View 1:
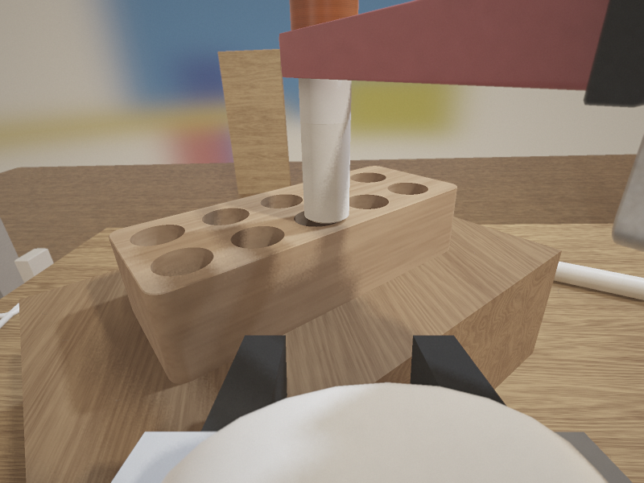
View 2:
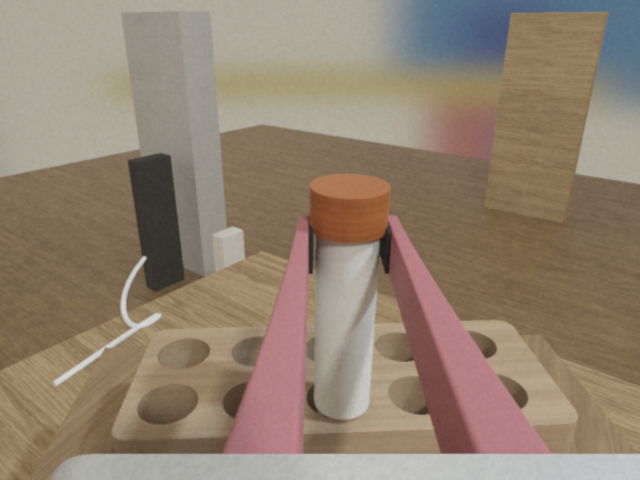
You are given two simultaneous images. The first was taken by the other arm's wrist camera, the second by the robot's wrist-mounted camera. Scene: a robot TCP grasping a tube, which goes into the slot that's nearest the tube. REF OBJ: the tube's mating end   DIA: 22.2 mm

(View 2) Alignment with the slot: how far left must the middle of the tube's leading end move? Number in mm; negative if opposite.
2.5
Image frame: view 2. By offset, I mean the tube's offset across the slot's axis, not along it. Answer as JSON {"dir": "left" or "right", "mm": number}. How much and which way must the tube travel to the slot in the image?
{"dir": "left", "mm": 2.5}
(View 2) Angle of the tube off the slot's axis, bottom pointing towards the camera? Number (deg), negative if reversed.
-1
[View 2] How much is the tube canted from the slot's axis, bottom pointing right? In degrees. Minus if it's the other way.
-1
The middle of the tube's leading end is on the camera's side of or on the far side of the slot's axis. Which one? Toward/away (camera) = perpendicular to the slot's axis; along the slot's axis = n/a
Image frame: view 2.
camera's side
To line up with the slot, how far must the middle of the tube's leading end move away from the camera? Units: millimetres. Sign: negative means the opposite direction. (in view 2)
4.4
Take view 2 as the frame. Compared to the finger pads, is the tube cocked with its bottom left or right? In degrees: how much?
left, 1 degree
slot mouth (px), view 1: [317, 217]
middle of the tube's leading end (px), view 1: [326, 215]
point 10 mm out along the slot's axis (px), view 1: [316, 198]
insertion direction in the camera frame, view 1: [0.04, 0.90, 0.44]
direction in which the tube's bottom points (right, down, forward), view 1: [0.01, 0.89, 0.45]
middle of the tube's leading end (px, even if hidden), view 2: [341, 401]
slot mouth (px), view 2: [335, 397]
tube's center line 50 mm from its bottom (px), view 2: [345, 294]
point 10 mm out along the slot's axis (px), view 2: [335, 377]
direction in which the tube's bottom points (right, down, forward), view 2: [-0.01, 0.91, 0.41]
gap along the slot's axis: 1.7 mm
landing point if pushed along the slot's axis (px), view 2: [341, 404]
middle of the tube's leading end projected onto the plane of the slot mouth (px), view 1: [326, 218]
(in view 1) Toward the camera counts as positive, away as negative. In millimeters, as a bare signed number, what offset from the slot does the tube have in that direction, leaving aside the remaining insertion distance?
2.5
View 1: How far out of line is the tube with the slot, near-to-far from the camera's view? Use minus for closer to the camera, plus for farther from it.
-2.5 mm
